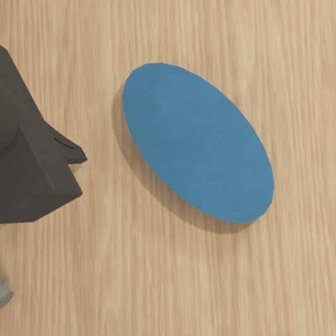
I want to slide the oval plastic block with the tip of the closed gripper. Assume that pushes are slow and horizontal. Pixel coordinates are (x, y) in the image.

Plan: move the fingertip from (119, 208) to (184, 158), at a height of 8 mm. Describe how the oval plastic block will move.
It slides along with almost no turn.
